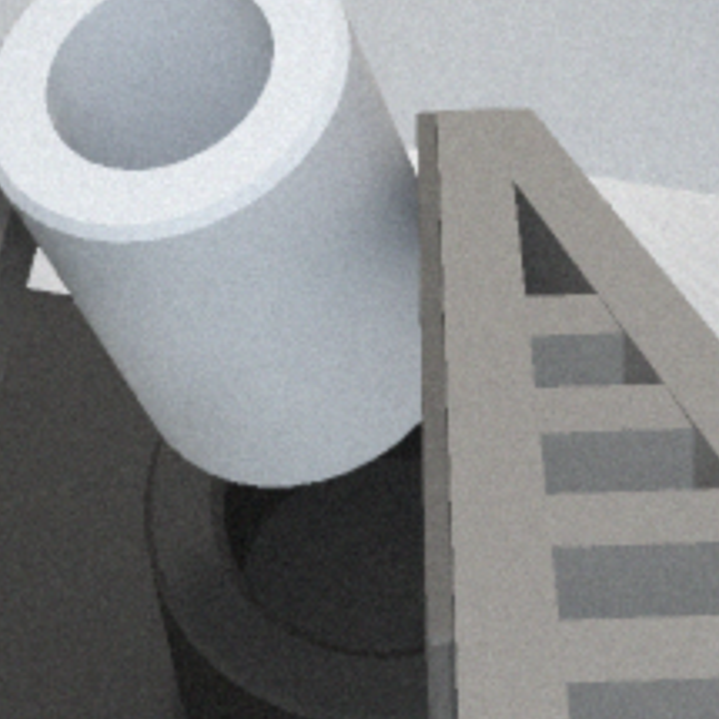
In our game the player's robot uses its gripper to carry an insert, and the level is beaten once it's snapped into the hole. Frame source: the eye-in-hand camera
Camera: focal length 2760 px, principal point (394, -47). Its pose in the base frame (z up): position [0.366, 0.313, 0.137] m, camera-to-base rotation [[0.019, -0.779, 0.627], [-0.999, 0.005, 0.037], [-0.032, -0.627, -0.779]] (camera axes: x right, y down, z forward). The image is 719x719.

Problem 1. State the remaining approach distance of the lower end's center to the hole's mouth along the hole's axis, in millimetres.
10.3 mm
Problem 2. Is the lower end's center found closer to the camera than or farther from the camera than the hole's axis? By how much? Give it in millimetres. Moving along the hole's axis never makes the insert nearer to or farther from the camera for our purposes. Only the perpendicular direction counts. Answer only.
2.7 mm farther
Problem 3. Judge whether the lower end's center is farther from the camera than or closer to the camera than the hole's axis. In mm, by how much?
2.7 mm farther
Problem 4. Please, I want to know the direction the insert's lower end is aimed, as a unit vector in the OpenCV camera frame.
[0.24, 0.61, 0.76]
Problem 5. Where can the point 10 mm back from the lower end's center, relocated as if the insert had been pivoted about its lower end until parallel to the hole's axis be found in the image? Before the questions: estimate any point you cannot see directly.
(285, 203)
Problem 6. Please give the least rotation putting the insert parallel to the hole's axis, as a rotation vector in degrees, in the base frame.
[12, 0, 0]
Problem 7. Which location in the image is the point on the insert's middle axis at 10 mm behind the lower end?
(233, 208)
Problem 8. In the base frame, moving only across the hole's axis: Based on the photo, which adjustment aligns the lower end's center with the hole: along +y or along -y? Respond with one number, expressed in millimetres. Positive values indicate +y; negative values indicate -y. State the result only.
-3.4
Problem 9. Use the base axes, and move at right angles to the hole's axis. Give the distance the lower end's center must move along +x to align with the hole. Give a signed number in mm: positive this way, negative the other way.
-2.3
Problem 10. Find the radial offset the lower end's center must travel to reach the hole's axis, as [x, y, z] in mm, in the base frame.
[-2.3, -3.4, 0.0]
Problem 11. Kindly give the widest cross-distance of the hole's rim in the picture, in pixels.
327
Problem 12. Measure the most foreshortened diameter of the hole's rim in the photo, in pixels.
293
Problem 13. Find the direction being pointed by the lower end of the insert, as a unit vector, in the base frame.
[0.01, -0.21, -0.98]
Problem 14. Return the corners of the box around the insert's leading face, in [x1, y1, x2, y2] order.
[139, 189, 464, 486]
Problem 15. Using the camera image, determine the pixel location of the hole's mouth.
(385, 492)
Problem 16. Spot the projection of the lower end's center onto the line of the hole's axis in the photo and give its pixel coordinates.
(377, 378)
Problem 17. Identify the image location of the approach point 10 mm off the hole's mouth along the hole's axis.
(377, 381)
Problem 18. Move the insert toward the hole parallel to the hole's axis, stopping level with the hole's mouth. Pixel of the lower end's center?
(312, 447)
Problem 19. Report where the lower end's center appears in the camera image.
(299, 332)
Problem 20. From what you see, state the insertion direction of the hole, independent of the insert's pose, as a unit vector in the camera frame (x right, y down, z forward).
[0.03, 0.63, 0.78]
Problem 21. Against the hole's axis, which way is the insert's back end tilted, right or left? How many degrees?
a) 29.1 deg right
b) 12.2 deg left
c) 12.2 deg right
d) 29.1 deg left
b
